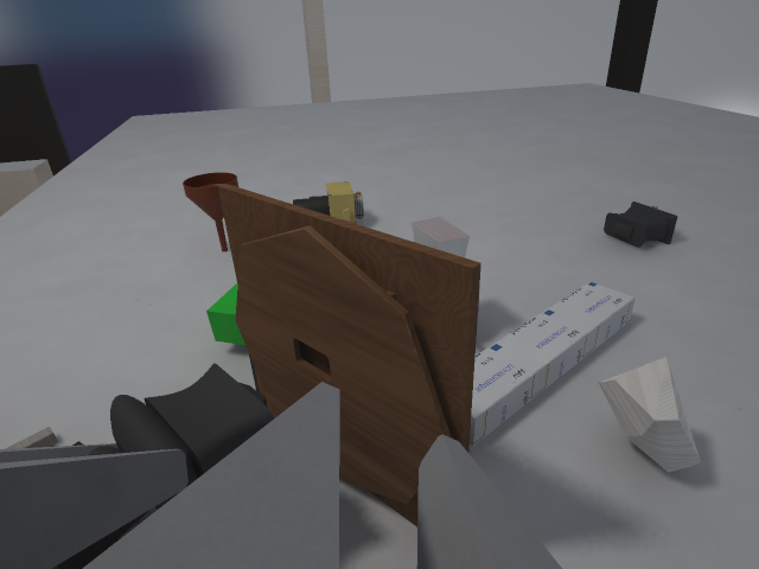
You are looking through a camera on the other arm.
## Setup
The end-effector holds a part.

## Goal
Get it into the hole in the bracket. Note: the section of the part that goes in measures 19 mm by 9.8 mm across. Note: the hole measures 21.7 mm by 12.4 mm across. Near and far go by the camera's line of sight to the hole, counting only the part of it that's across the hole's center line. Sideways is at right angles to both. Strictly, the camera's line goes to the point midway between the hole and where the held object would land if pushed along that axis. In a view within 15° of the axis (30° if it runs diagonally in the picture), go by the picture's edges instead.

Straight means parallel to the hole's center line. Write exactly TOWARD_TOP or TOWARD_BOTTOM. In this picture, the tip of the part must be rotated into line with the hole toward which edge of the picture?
TOWARD_TOP

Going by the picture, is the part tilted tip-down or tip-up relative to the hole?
tip-down

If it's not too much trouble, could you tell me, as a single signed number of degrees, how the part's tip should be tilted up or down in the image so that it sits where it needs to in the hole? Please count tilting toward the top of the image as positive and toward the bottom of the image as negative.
+2°

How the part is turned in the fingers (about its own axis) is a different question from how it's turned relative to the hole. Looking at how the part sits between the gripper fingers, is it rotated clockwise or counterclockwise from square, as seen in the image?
Clockwise

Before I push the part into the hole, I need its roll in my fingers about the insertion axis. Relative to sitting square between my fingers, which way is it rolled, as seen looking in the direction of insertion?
Clockwise

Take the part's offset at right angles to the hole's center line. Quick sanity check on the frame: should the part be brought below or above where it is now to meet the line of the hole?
Above

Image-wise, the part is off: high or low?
Low

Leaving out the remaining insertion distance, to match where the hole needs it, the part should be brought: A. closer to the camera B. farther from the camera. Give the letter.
A
